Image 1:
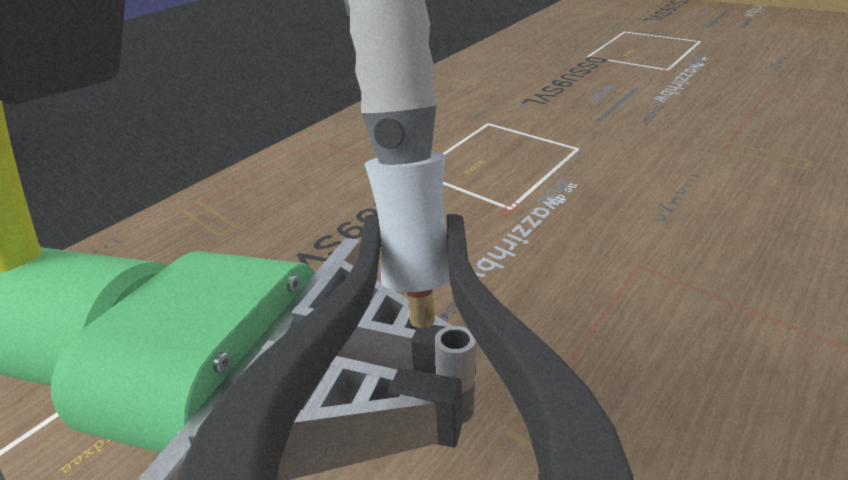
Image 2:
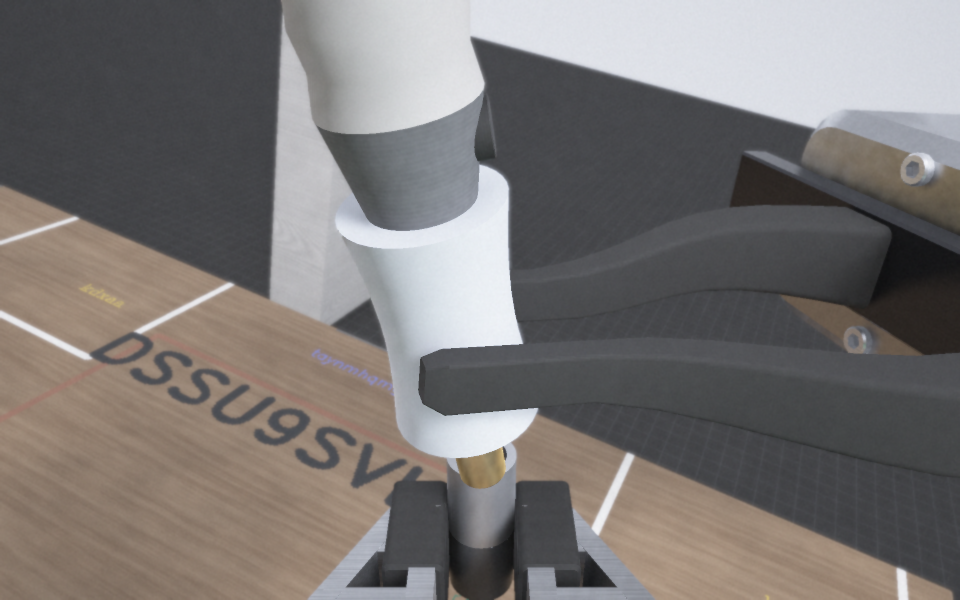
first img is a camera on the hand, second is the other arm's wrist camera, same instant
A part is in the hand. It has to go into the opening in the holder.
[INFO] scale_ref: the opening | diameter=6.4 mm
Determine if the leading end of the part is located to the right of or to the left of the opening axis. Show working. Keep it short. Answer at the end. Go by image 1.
Tip at [423, 321], opening at [455, 339]
Gap along the axis ≈ 3.9 mm
Pushed straight in, it lands at [423, 334]
Its miss has a component of 31.4 px to the left
Scale that way ≈ 4.18 px/mm
Offset = 31.4 / 4.18 = 7.5 mm
So: Left
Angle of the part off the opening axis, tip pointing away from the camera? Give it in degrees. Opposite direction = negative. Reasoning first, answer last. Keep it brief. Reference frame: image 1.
If it were straight, the part would be seen about 51° from end-on
It's seen about 61° from end-on
Its rear end leans 61 - 51 = 10° further from the camera, so its tip points nearer to the camera
So: -10
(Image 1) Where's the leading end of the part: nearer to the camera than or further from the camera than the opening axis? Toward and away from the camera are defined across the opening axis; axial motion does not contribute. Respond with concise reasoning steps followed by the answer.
Image 1: tip at [423, 321], opening at [455, 339]
Image 2: tip at [483, 471], opening at [481, 454]
Let g be the gap along the axis, d the offset away from image 1's camera, and s the offset to the right in image 1
s ≈ -7.5 mm
In image 1 it looks 4.0 mm out along the axis: 0.75 g + 0.66 d + 0.03 s = 4.0
In image 2 it looks 0.2 mm across the axis (right is positive): -0.96 d - 0.27 s = 0.2
Solving: g = 4.0 mm, d = 1.9 mm
So: Further
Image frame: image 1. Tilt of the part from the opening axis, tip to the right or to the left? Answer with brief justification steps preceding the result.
Tip at [423, 321]
50 mm back along its center line: [398, 103]
If it were straight, that would be at [412, 110]
The difference has a component of 16.3 px to the left
At about 5.13 px/mm, that's 16.3 / 5.13 = 3.2 mm
Its rear end leans asin(3.2 / 50) = 4° that way, so its tip points to the right
So: Right
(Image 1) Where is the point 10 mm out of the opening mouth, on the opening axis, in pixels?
[454, 305]
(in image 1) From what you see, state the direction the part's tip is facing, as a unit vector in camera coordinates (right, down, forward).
[0.10, 0.94, 0.33]
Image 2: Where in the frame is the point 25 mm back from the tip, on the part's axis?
[447, 313]
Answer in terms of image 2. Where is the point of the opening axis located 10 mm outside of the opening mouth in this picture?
[481, 395]
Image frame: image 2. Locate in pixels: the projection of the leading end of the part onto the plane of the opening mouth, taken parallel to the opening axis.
[483, 494]
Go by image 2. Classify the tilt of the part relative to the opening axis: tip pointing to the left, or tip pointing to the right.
Right
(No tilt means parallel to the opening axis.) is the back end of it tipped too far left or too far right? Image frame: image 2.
left
